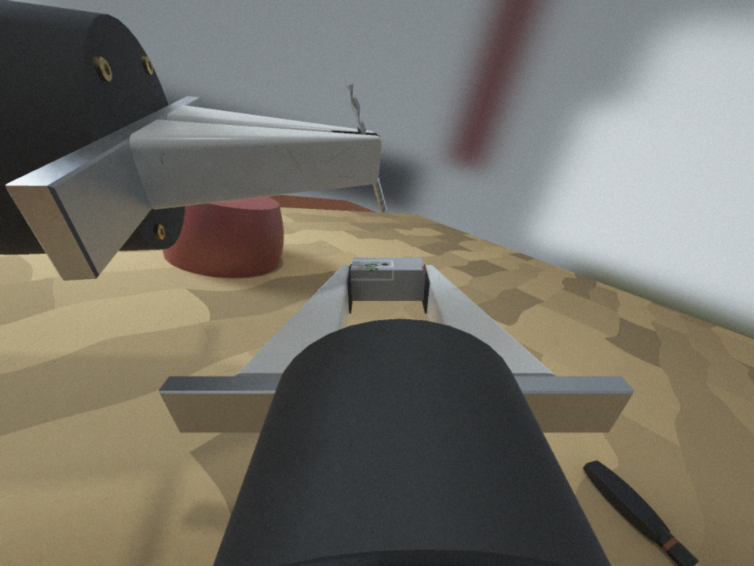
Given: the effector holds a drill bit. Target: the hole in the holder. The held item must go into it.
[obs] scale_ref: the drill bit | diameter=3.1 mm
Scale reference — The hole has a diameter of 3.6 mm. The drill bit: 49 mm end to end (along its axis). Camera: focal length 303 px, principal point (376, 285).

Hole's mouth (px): (385, 264)
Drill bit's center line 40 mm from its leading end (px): (357, 113)
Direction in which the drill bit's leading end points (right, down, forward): [0.25, 0.73, 0.64]
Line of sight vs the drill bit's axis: 63 deg
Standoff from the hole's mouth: 24.4 mm
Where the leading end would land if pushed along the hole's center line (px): (383, 262)
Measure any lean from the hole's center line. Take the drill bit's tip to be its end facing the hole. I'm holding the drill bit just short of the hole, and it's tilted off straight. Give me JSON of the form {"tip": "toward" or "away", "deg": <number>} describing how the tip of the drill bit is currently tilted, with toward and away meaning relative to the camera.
{"tip": "away", "deg": 16}
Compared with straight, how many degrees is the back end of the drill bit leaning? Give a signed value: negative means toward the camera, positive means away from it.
-16°
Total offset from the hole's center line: 2.6 mm
